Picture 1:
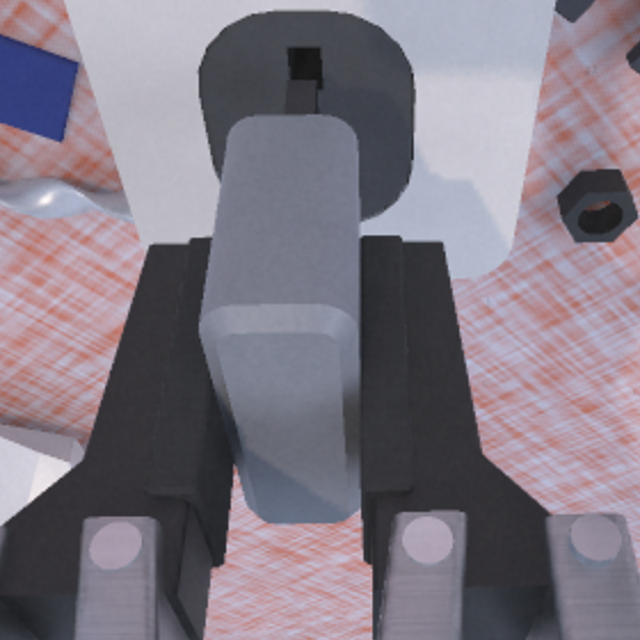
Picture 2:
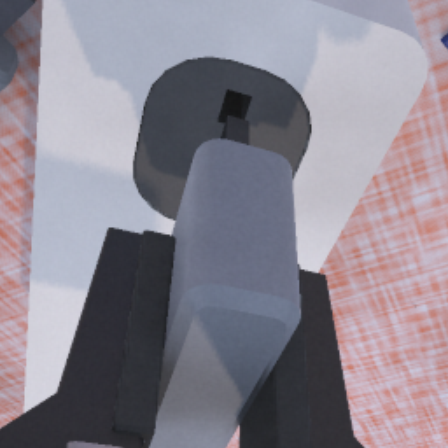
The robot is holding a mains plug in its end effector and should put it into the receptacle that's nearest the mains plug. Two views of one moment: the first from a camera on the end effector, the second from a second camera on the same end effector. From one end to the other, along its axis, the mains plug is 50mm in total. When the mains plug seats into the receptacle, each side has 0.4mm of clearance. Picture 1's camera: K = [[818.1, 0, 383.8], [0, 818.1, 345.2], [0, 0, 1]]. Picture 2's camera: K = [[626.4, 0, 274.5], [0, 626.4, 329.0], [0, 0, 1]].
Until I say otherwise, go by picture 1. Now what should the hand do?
It's lined up and straight, so guide it straight in.
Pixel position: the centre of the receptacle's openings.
[310, 131]
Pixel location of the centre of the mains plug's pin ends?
[308, 159]
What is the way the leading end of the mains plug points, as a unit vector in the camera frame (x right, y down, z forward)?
[-0.02, -0.79, 0.62]
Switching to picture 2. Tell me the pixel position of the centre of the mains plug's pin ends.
[218, 177]
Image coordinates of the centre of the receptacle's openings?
[219, 155]
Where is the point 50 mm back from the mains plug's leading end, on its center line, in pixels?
[206, 396]
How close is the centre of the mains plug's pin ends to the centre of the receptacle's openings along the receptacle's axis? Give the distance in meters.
0.0069 m
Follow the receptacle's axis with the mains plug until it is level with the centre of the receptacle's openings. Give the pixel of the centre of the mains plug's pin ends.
[219, 155]
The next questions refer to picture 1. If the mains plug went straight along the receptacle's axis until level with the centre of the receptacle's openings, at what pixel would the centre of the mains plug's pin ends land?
[310, 131]
